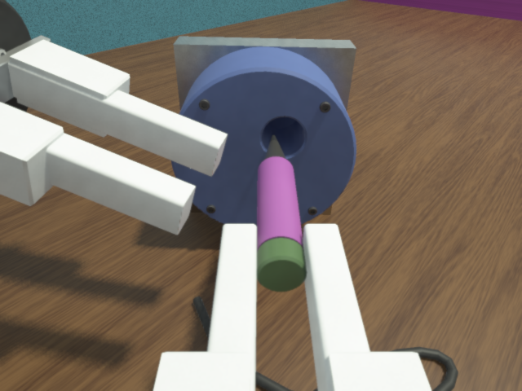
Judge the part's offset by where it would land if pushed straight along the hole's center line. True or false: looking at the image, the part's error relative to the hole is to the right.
False

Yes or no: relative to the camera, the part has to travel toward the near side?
No

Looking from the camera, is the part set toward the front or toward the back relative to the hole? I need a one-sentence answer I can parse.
It is set toward the front.
